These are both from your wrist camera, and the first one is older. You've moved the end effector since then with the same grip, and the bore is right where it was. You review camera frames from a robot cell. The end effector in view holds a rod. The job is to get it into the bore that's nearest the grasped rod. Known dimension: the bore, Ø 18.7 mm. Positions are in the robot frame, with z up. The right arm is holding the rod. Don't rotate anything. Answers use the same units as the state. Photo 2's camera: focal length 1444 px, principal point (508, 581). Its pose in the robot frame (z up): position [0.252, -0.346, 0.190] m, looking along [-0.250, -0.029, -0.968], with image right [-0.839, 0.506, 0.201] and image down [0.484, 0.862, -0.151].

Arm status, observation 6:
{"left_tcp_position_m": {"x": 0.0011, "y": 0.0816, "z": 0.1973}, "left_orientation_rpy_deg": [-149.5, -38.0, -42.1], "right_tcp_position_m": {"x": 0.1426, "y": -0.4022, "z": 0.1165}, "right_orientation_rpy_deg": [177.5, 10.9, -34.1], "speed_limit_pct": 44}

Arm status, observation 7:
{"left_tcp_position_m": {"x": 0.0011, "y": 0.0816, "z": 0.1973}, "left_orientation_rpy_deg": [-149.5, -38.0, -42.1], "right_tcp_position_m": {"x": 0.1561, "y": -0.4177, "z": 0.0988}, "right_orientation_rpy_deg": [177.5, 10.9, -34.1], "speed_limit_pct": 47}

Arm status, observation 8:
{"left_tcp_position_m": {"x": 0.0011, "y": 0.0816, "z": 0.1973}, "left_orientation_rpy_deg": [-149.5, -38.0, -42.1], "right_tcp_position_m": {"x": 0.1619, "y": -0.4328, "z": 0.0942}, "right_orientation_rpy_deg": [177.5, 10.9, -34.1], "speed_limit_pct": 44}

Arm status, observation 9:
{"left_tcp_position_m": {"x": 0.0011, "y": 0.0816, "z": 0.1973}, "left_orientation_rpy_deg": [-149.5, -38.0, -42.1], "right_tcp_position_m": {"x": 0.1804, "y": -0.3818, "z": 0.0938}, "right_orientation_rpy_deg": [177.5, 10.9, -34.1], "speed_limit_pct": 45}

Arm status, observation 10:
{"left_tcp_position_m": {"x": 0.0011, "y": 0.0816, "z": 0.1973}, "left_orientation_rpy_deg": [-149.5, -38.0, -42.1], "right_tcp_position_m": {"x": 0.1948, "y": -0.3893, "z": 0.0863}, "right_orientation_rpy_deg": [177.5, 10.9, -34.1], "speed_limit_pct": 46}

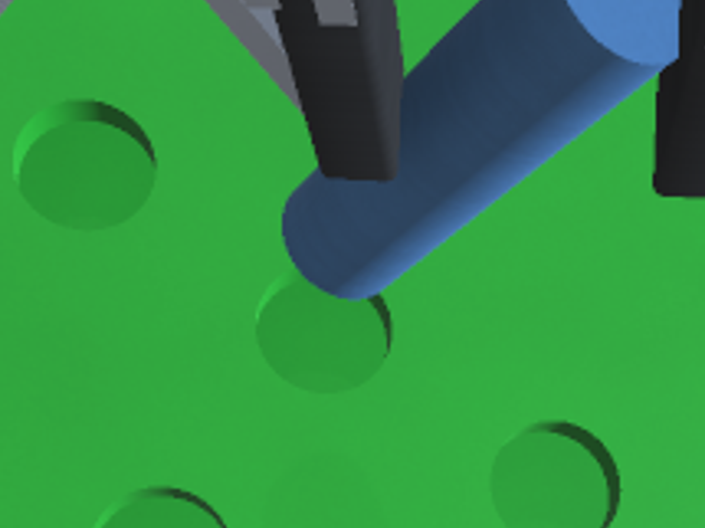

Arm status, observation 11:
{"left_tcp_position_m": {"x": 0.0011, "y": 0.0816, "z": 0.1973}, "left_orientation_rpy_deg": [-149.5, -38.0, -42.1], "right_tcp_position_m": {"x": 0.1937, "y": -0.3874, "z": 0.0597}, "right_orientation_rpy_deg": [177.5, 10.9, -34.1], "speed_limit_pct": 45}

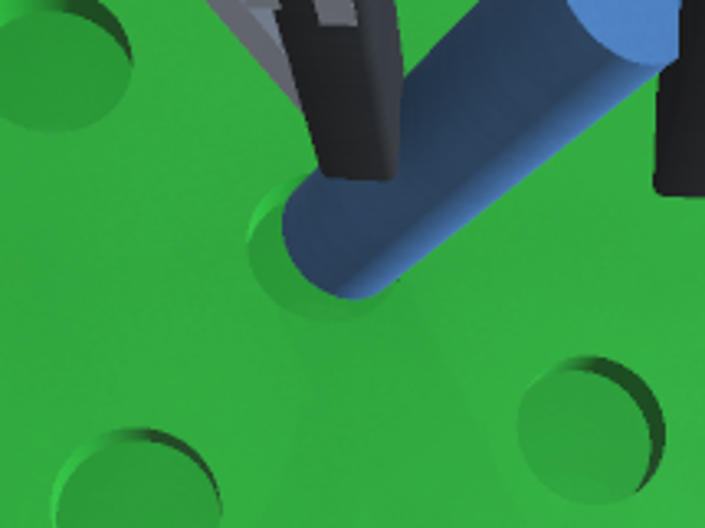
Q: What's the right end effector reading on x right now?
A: 0.1937

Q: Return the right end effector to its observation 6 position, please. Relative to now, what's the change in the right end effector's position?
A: {"x": -0.0511, "y": -0.0148, "z": 0.0568}

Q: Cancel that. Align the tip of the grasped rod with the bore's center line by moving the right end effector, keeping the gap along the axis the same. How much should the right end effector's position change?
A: {"x": 0.0008, "y": -0.0014, "z": 0.0000}
